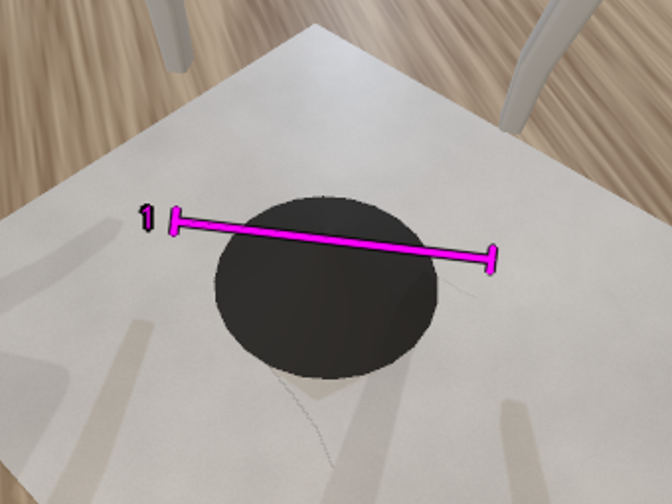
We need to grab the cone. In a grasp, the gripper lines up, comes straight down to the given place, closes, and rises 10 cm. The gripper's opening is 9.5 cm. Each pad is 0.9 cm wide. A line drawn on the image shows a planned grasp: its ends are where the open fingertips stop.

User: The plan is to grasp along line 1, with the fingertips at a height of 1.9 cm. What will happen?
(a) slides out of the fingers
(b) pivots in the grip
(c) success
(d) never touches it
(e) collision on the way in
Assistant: a
